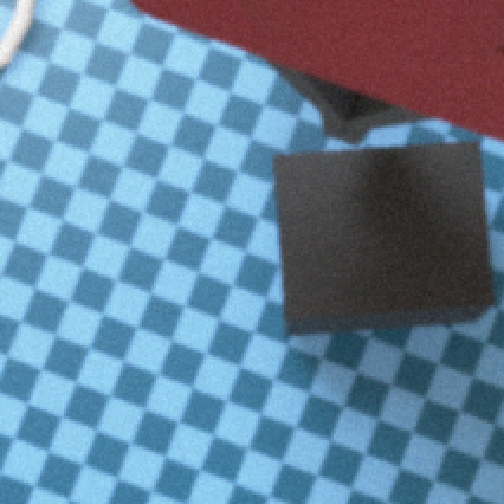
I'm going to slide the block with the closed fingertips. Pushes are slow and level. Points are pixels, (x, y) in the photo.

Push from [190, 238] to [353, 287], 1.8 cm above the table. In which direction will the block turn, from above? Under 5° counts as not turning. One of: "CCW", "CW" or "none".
CCW
